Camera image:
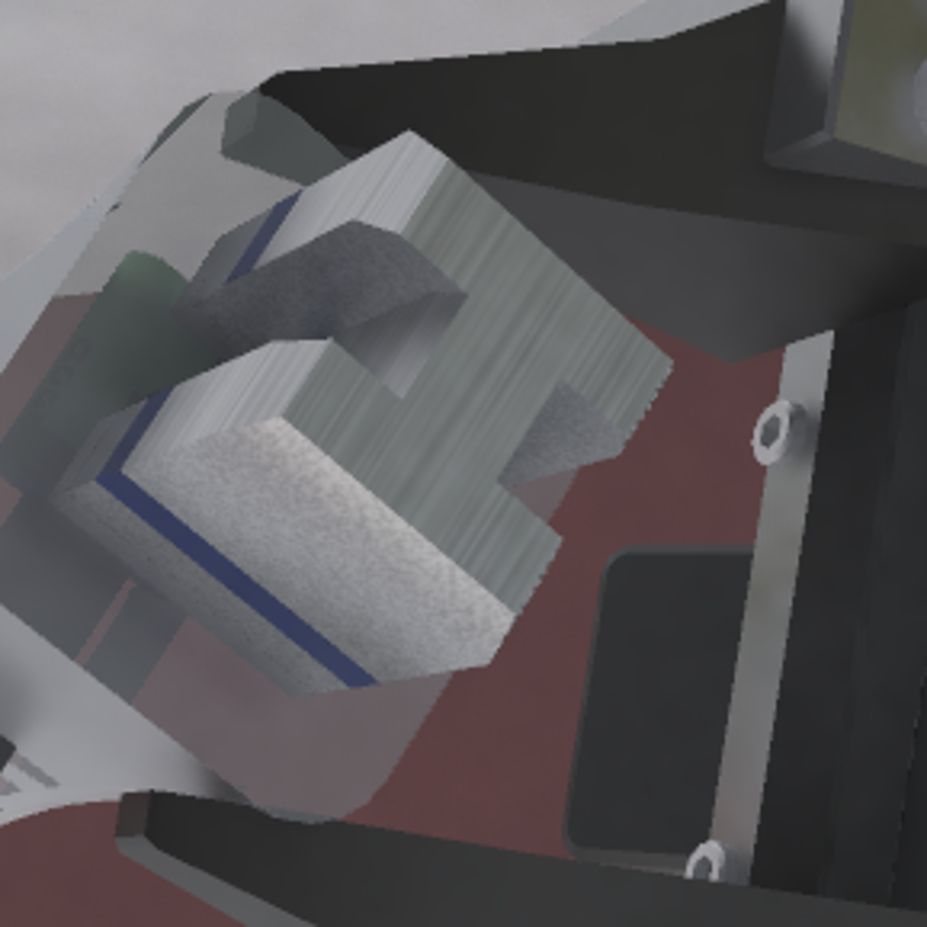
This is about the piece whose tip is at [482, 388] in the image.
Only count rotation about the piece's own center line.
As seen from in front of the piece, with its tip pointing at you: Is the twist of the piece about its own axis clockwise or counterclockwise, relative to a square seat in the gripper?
Clockwise
